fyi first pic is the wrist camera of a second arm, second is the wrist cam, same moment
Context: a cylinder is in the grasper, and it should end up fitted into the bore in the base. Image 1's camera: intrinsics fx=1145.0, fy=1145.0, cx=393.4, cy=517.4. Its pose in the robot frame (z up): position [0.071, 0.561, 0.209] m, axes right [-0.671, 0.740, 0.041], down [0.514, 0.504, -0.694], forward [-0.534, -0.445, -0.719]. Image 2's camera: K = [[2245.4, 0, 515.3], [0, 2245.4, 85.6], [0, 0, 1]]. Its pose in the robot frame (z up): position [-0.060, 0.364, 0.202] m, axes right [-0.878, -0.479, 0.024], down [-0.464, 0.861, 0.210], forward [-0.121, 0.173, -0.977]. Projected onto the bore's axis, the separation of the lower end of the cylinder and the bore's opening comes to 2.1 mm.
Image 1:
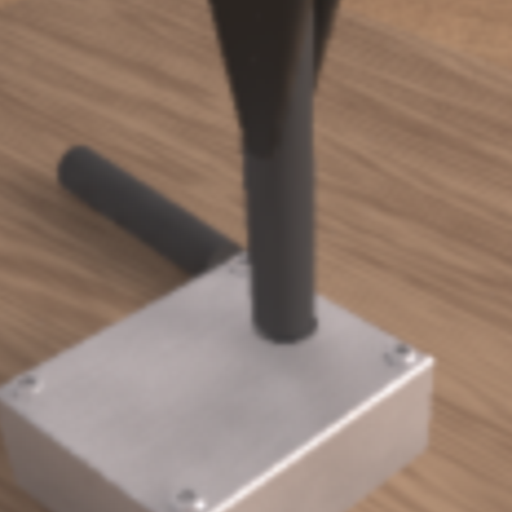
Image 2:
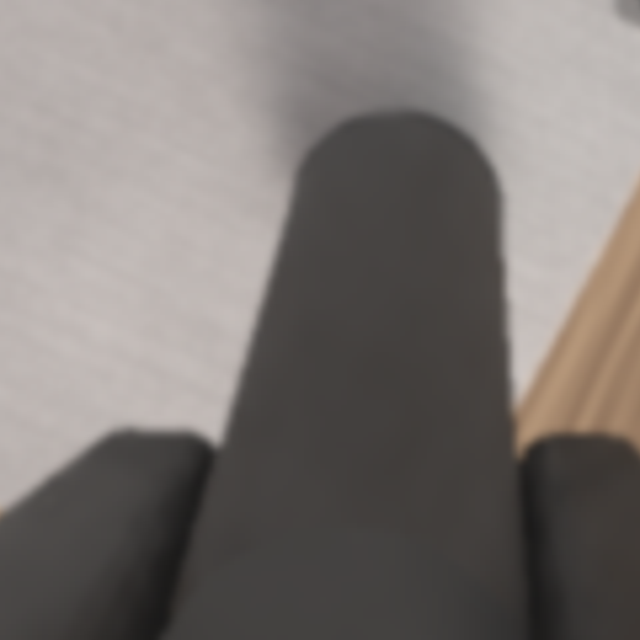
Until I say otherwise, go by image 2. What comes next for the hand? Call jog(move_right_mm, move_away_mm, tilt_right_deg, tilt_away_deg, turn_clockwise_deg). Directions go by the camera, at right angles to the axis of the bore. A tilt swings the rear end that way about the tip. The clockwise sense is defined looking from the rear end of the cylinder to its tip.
jog(0.0, 0.1, 0, 0, 0)
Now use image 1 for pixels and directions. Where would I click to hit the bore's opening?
(284, 324)
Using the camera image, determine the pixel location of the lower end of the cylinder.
(284, 316)
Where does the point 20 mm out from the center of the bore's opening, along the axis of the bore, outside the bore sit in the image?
(282, 248)
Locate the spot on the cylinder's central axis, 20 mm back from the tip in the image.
(281, 240)
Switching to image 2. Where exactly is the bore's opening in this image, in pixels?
(396, 213)
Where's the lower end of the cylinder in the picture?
(395, 219)
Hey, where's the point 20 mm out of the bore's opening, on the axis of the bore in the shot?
(387, 300)
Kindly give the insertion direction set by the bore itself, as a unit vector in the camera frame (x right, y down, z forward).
[-0.02, -0.21, 0.98]
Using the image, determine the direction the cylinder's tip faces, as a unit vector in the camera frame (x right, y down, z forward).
[-0.02, -0.21, 0.98]
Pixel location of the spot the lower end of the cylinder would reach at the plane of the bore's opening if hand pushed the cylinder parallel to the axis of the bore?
(396, 211)
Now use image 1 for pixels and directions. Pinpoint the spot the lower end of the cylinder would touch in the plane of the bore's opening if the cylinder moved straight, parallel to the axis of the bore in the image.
(284, 323)
